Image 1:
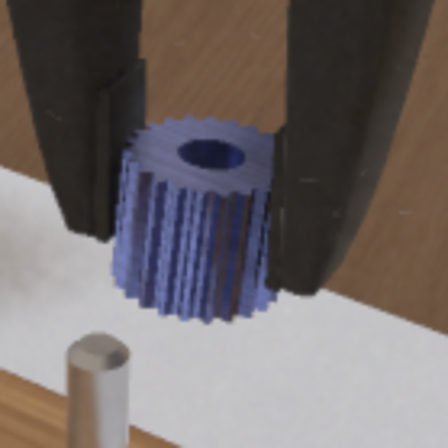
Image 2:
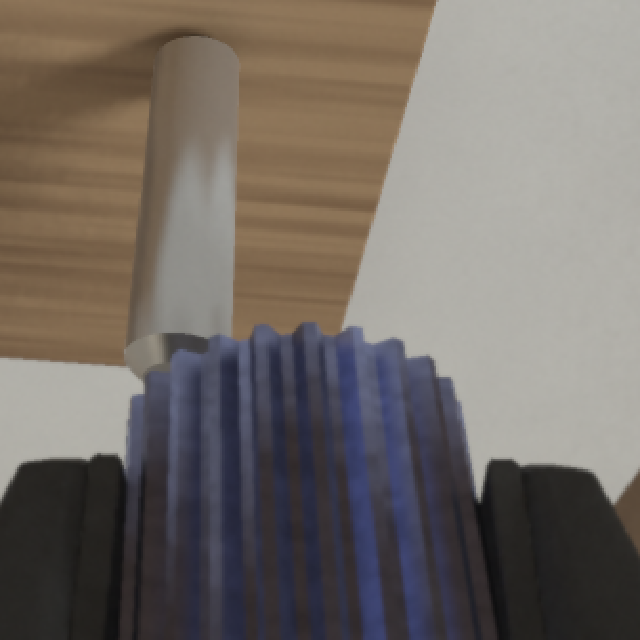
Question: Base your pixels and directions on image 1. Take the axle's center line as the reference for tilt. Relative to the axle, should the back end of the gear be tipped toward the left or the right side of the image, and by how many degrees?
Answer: Toward the left side, 4 degrees

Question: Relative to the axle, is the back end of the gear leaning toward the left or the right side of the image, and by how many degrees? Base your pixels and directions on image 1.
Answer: Toward the right side, 4 degrees

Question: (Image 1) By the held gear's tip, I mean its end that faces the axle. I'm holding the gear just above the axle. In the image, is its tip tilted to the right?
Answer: No

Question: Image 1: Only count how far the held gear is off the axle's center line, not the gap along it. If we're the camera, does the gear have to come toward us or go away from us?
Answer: toward us

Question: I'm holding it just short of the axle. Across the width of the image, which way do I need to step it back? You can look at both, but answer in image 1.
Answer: To the left.

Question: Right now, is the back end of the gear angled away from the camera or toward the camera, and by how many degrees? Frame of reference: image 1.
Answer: Away from the camera, 2 degrees

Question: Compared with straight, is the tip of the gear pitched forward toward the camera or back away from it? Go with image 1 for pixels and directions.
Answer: The tip is pitched forward toward the camera.

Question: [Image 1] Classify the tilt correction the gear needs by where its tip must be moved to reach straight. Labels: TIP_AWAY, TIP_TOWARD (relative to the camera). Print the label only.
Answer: TIP_AWAY
